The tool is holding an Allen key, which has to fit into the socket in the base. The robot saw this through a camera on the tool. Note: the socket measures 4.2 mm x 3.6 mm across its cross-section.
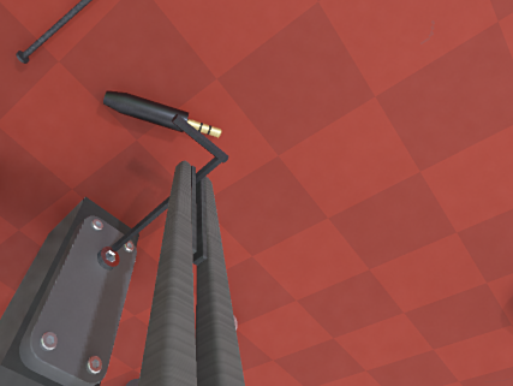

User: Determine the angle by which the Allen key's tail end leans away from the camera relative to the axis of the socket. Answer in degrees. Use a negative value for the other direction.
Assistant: 1
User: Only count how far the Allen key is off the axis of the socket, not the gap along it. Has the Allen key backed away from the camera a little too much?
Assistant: Yes
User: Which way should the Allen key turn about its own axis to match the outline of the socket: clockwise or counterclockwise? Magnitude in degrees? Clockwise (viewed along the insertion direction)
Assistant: Hard to tell from this view: probably between 18° clockwise and 28° counterclockwise. I'd look again from closer, or from another side.
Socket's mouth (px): (110,256)
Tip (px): (114,248)
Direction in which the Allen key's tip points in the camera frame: [-0.68, 0.60, 0.42]
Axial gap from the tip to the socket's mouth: 1.1 mm
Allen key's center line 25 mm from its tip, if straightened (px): (155,214)
